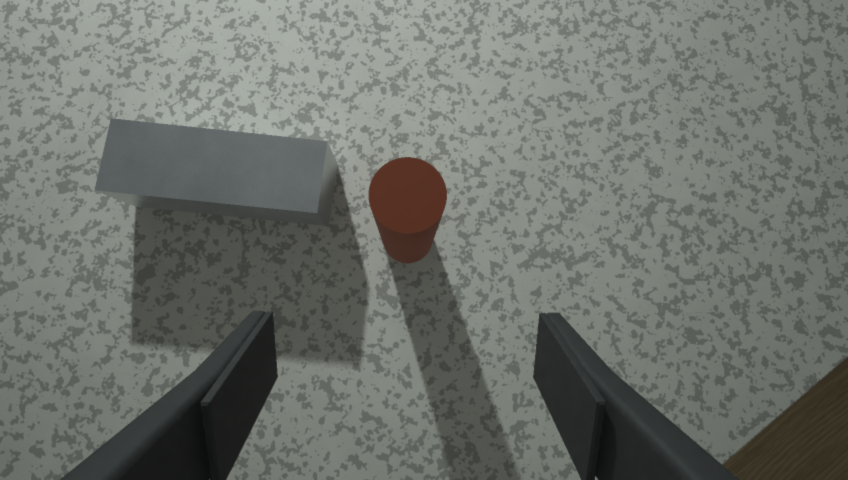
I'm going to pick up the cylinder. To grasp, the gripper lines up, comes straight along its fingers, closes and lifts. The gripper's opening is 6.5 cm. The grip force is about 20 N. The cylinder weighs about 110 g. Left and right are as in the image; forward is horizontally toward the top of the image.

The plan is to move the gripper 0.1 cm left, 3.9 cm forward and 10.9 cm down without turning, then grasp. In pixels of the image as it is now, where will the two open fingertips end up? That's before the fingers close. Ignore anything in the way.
[341, 250] and [470, 251]

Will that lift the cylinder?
No.

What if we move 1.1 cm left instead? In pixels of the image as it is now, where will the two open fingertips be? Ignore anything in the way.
[231, 344] and [492, 345]

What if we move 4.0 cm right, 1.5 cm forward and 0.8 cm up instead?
[440, 281] and [705, 283]

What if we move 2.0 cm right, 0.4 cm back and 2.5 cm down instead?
[365, 351] and [577, 351]

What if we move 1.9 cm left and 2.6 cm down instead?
[238, 339] and [451, 339]
